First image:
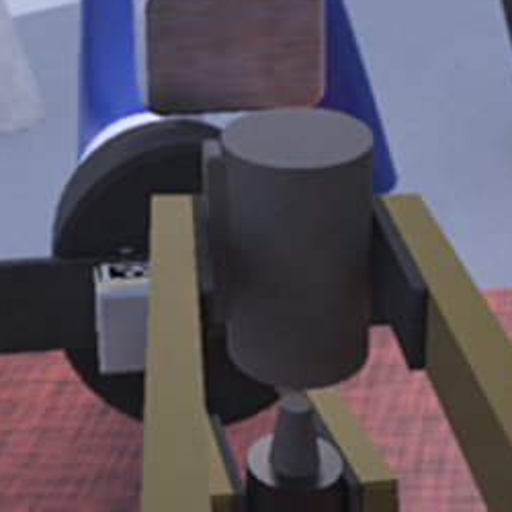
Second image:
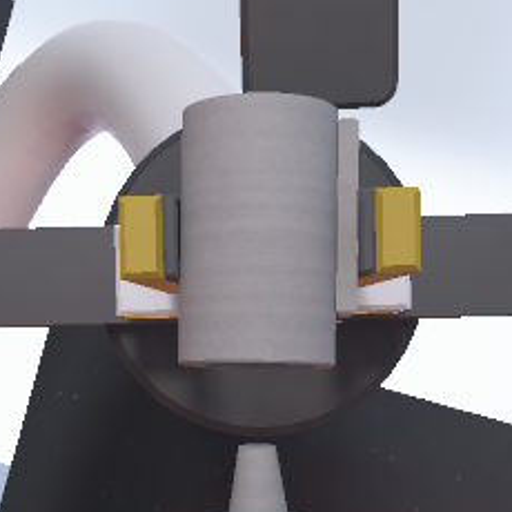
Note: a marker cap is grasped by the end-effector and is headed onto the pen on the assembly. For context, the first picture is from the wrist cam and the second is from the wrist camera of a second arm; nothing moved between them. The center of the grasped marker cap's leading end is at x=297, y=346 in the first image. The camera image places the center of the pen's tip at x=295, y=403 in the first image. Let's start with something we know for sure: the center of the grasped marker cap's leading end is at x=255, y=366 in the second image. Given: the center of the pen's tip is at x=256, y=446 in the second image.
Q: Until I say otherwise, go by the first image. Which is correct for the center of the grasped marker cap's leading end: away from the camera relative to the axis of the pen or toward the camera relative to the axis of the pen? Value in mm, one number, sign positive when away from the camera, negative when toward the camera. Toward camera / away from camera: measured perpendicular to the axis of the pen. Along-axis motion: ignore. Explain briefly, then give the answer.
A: The first image: leading end at x=297, y=346, pen at x=295, y=403
The second image: leading end at x=255, y=366, pen at x=256, y=446
Let g be the gap along the axis, d the offset away from the first image's camera, and s the offset to the right in the first image
s ≈ 0.2 mm
In the first image it looks 7.3 mm out along the axis: 0.84 g + 0.54 d = 7.3
In the second image it looks 9.8 mm out along the axis: 0.99 g - 0.11 d + 0.01 s = 9.8
Solving: g = 9.7 mm, d = -1.6 mm
Answer: -1.6
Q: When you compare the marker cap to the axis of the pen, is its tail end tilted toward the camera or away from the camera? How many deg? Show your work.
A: If it were straight, the marker cap would be seen about 60° from end-on
It's seen about 55° from end-on
Its tail end leans 60 - 55 = 5° toward the camera, so its leading end points away from the camera
Answer: toward, 5°
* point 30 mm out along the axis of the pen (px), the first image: x=299, y=202
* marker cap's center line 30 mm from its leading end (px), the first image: x=296, y=145
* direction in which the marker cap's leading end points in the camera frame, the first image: [0.05, 0.95, 0.30]
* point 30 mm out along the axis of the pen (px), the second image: x=252, y=198
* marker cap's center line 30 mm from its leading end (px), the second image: x=259, y=124
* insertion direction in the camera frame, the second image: [0.02, 1.00, 0.03]
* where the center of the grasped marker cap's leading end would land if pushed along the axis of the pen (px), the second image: x=257, y=444
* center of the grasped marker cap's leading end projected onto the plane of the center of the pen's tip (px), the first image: x=296, y=410
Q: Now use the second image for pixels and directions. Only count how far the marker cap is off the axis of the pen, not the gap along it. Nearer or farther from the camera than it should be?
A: farther
